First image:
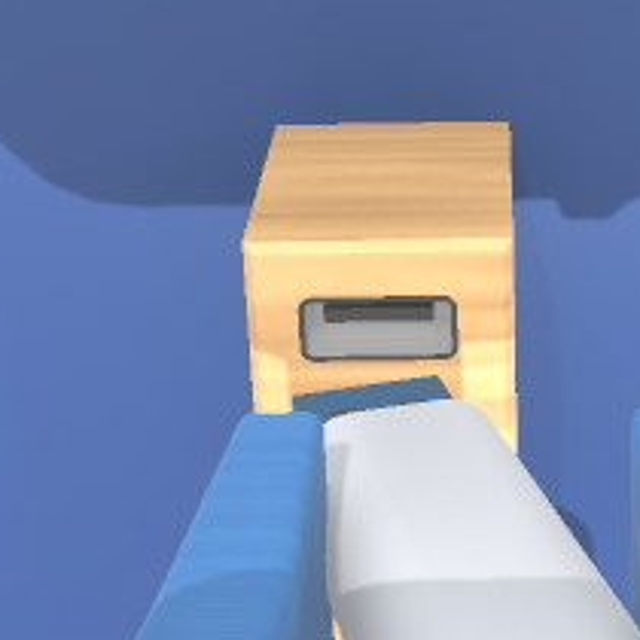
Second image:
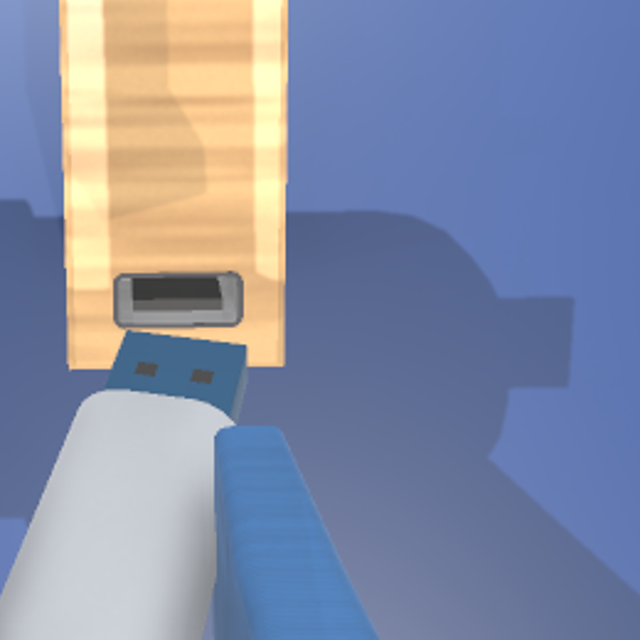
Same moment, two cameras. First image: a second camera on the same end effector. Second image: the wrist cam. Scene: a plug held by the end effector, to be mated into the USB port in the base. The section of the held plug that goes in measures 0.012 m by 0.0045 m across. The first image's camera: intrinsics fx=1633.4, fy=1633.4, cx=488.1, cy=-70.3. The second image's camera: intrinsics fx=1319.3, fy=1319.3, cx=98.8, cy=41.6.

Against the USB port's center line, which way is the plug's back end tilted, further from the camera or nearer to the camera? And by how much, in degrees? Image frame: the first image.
Nearer, 14°

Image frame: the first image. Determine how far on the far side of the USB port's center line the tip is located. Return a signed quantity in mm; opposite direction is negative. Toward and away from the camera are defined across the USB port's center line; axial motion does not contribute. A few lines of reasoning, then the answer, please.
The first image: tip at [367, 411], USB port at [378, 328]
The second image: tip at [186, 354], USB port at [178, 300]
Let g be the gap along the axis, d the offset away from the first image's camera, and s the offset to the right in the first image
s ≈ -0.1 mm
In the first image it looks 6.4 mm out along the axis: 0.52 g + 0.85 d = 6.4
In the second image it looks 5.2 mm out along the axis: 0.4 g - 0.88 d - 0.25 s = 5.2
Solving: g = 12.6 mm, d = -0.2 mm
=> -0.2

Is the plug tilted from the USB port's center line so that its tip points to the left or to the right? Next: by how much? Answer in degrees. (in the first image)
Left, 13°
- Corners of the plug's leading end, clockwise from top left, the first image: [290, 394], [438, 373], [441, 427], [294, 449]
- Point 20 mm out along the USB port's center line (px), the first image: [361, 470]
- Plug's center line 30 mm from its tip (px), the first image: [458, 586]
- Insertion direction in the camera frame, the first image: [0.00, -0.30, 0.95]
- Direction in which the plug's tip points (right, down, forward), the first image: [-0.26, -0.08, 0.96]
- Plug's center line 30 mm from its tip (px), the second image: [109, 593]
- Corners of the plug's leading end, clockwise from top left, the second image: [126, 328], [248, 343], [248, 381], [127, 365]
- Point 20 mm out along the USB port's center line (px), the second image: [190, 388]
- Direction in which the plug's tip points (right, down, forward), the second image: [0.26, -0.41, 0.88]
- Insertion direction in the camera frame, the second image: [0.00, -0.21, 0.98]
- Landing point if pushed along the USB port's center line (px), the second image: [179, 301]
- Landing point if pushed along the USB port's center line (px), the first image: [377, 326]

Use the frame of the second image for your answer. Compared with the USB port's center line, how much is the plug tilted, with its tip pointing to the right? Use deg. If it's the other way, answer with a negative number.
+17

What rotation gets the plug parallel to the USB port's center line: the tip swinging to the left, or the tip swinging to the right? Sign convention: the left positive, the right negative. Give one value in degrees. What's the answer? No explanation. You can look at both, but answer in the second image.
+17
